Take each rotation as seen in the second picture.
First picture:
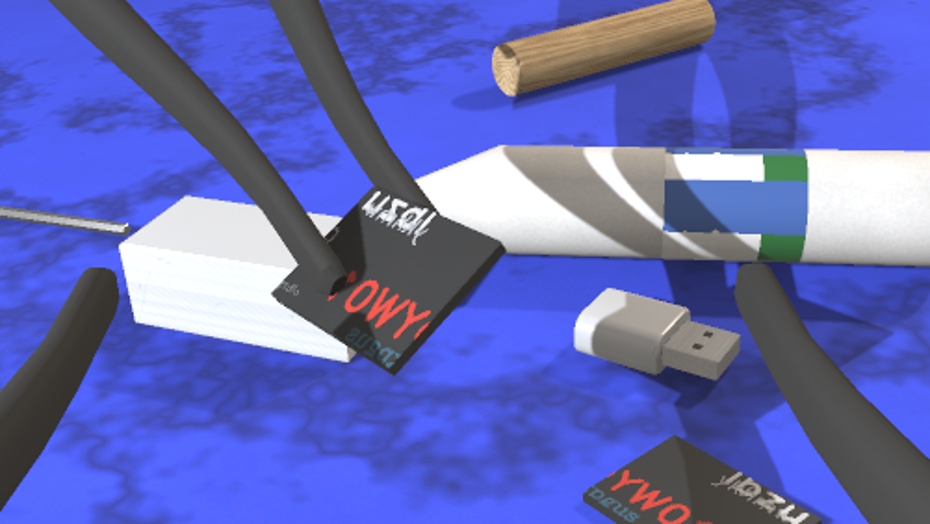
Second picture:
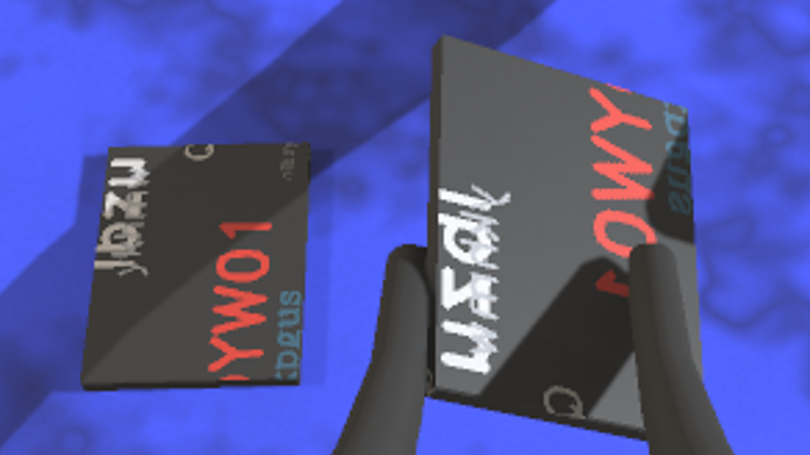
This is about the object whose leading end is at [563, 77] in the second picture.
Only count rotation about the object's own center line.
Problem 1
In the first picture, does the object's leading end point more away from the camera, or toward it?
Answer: toward
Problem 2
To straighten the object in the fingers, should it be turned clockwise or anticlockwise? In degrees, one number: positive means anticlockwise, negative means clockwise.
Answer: +28
